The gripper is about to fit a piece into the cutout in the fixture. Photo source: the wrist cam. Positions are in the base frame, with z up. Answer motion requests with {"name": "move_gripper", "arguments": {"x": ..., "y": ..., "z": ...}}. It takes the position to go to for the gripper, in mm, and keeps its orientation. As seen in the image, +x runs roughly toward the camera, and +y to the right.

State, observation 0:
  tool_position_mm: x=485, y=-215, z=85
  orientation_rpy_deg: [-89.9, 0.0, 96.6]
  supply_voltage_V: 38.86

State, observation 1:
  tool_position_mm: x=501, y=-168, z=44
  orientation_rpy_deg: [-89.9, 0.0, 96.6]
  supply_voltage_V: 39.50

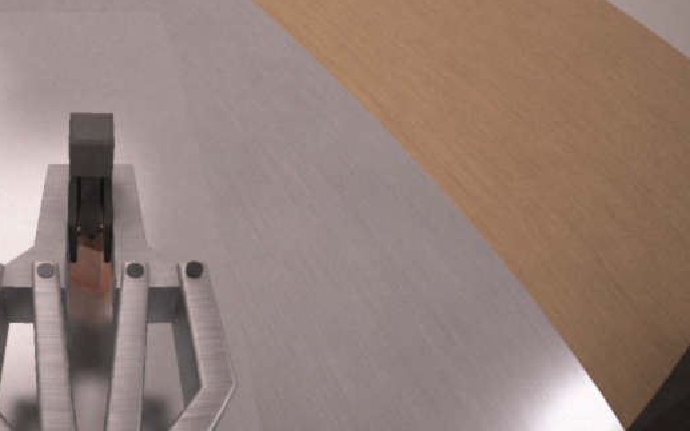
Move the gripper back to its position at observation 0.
{"name": "move_gripper", "arguments": {"x": 485, "y": -215, "z": 85}}
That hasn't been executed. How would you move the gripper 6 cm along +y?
{"name": "move_gripper", "arguments": {"x": 501, "y": -108, "z": 44}}
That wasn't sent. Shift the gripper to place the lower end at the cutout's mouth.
{"name": "move_gripper", "arguments": {"x": 501, "y": -168, "z": 43}}
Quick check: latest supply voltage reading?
39.50 V
